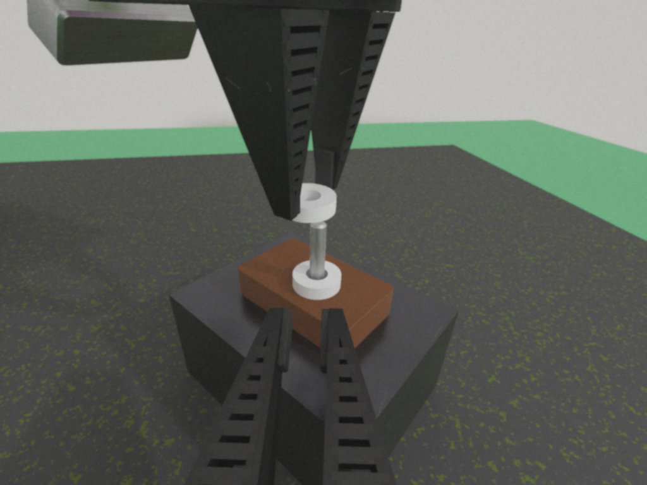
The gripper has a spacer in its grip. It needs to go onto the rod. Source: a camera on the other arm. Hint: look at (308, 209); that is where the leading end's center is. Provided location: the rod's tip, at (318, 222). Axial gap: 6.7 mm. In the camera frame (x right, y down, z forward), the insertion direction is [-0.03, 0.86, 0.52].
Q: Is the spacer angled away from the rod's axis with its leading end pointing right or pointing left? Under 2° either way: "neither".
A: neither
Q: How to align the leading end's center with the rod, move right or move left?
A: right
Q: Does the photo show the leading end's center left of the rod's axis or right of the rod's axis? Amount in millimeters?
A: left, 4.4 mm
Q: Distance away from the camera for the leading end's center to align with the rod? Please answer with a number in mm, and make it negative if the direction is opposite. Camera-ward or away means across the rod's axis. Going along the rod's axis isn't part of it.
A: 1.0
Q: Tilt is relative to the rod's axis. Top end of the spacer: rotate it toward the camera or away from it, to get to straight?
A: Away
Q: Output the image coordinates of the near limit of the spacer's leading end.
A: (307, 223)
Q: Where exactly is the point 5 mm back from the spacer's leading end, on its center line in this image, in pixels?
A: (308, 198)
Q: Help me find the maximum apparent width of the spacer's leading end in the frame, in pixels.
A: 54 px
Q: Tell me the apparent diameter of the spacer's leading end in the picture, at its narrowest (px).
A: 26 px
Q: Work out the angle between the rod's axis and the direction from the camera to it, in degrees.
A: 62°
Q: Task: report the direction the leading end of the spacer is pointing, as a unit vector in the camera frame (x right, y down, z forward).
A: [-0.04, 0.83, 0.56]
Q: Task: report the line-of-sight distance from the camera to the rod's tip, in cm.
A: 14.9 cm
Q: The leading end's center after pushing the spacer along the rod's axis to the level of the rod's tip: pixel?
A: (308, 223)
